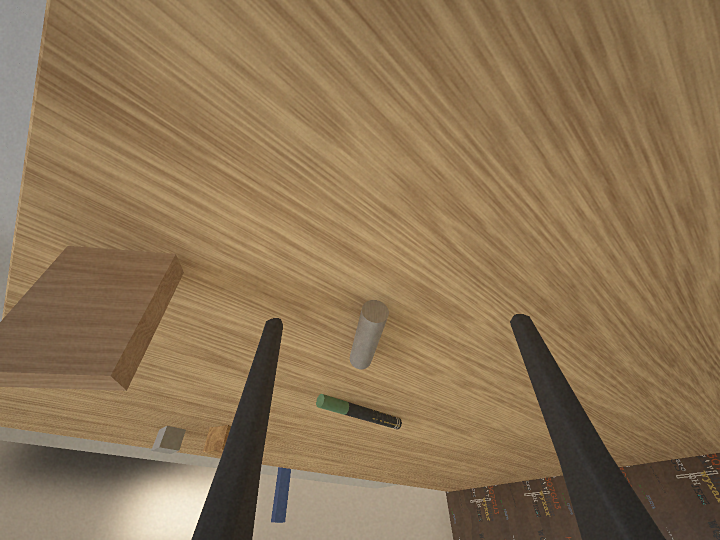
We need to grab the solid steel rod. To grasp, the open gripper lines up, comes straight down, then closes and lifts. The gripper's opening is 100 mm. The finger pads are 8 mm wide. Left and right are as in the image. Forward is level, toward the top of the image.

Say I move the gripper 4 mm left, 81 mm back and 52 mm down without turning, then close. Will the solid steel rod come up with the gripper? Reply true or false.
false

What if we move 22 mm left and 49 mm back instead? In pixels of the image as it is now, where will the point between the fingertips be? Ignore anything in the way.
(348, 369)

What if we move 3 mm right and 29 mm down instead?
(397, 270)

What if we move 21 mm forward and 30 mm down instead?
(394, 237)

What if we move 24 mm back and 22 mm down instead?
(388, 310)

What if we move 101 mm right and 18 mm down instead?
(605, 286)

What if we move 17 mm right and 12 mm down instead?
(430, 297)

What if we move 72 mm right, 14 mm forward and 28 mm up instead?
(616, 362)

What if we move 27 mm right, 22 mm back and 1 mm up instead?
(448, 347)
